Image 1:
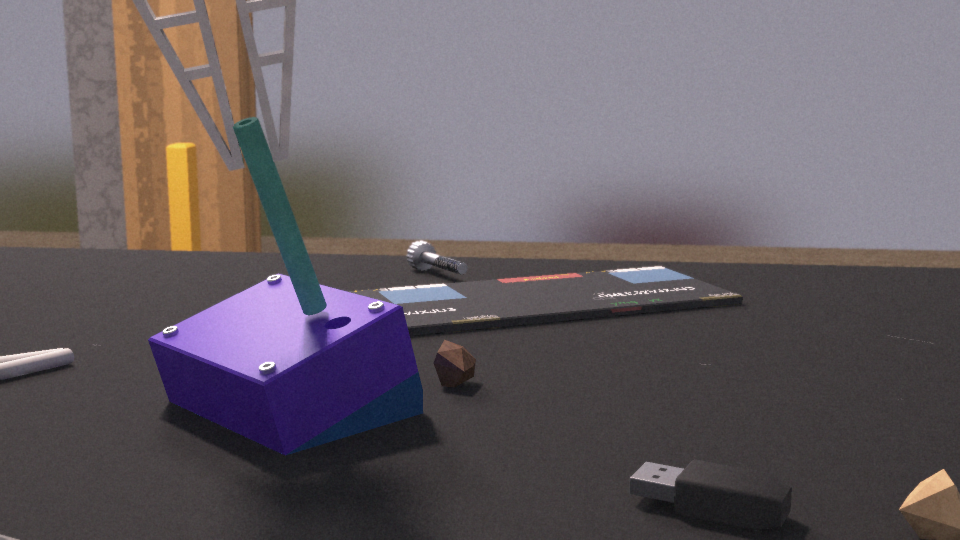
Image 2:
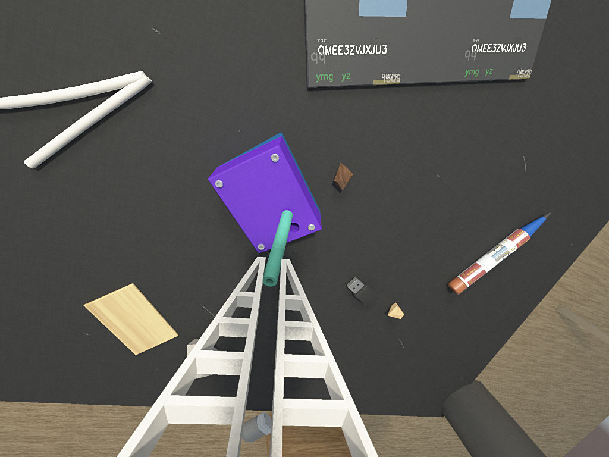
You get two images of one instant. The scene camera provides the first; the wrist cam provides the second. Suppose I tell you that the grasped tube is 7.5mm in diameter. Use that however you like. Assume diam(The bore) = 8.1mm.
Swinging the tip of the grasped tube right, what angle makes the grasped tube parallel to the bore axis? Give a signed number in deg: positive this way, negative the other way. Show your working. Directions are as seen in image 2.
Tip at [287, 215]
50 mm back along its center line: [273, 265]
If it were straight, that would be at [281, 262]
The difference has a component of 7.6 px left
At about 1.94 px/mm, that's 7.6 / 1.94 = 3.9 mm
Its tail end leans asin(3.9 / 50) = 4° that way, so its tip points right
Answer: -4

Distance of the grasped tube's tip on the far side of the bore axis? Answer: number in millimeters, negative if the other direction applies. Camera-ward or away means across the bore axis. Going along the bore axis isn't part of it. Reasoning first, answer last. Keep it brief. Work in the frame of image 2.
Image 2: tip at [287, 215], bore at [293, 227]
Image 1: tip at [315, 308], bore at [337, 322]
Let g be the gap along the axis, d the offset away from image 2's camera, and s the offset to the right in image 2
s ≈ -5.3 mm
In image 2 it looks -8.1 mm out along the axis: 0.53 g + 0.85 d + 0.02 s = -8.1
In image 1 it looks 6.0 mm out along the axis: 0.92 g - 0.39 d + 0.01 s = 6.0
Solving: g = 2.1 mm, d = -10.7 mm
Answer: -10.7

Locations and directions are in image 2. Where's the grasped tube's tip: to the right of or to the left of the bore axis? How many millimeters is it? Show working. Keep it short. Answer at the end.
Tip at [287, 215], bore at [293, 227]
Gap along the axis ≈ 2.0 mm
Pushed straight in, it lands at [287, 213]
Its miss has a component of 7.7 px left
Scale that way ≈ 1.45 px/mm
Offset = 7.7 / 1.45 = 5.3 mm
Answer: 5.3 mm left

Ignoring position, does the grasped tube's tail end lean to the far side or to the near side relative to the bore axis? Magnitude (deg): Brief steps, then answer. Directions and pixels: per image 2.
Tip at [287, 215]
50 mm back along its center line: [273, 265]
If it were straight, that would be at [281, 262]
The difference has a component of 4.5 px to the far side
At about 1.5 px/mm, that's 4.5 / 1.5 = 3.0 mm
Its tail end leans asin(3.0 / 50) = 3° that way, so its tip points to the near side
Answer: 3 degrees to the far side
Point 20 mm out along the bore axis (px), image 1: [321, 261]
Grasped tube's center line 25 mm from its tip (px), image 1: [288, 236]
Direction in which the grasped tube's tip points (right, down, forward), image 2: [0.09, -0.57, 0.82]
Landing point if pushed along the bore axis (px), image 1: [316, 314]
